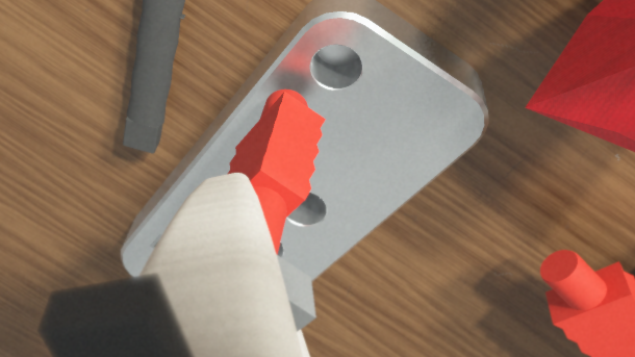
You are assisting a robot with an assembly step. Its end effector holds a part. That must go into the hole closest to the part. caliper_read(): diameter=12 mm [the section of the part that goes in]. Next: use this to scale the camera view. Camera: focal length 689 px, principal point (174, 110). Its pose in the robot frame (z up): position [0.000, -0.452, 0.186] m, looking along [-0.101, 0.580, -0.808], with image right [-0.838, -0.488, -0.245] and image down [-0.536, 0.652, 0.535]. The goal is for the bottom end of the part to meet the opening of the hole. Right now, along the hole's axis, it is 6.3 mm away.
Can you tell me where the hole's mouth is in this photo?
(336, 67)

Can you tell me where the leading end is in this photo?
(286, 106)

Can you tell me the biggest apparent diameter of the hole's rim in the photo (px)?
51 px

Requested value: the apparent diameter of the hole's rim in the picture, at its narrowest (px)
43 px

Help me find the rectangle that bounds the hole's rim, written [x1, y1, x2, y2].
[311, 45, 362, 89]

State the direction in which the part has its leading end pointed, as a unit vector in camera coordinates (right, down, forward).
[0.29, -0.53, 0.80]

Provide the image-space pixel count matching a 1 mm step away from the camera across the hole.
3.2

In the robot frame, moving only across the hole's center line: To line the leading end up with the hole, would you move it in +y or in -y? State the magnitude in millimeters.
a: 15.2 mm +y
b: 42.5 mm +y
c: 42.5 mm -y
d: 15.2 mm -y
d

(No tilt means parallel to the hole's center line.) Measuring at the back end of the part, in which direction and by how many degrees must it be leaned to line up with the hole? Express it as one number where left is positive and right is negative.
-2.4°

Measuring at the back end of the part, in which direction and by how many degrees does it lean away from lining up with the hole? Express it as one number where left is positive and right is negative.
+2.4°

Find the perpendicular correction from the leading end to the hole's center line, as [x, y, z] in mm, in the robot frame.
[-4.9, -15.2, 0.0]

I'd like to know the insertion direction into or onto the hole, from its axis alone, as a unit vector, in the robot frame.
[0.00, 0.00, -1.00]

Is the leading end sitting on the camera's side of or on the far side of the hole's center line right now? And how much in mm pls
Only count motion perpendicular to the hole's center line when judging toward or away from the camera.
Far side, 11.1 mm

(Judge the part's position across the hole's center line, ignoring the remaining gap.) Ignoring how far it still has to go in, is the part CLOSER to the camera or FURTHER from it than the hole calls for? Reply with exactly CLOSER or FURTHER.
FURTHER

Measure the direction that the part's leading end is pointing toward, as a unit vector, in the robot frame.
[-0.04, -0.02, -1.00]

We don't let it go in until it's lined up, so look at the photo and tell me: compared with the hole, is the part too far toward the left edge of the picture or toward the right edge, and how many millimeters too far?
Toward the left edge, 11.5 mm

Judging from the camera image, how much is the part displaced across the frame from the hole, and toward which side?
11.5 mm toward the left

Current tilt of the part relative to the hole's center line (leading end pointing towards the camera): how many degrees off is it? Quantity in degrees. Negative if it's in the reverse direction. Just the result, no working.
0.2
